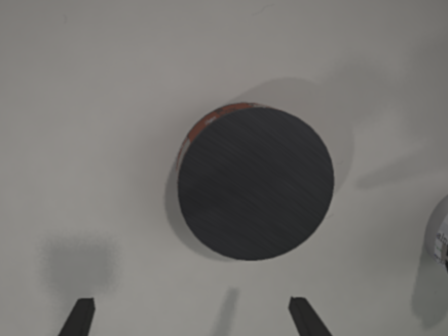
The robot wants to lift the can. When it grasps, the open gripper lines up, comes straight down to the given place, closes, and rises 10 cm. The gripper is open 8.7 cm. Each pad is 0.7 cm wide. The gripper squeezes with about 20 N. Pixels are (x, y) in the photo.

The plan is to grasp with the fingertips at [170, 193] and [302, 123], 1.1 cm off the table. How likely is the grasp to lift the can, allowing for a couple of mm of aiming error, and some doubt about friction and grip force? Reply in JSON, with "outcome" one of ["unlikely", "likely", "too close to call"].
{"outcome": "too close to call"}
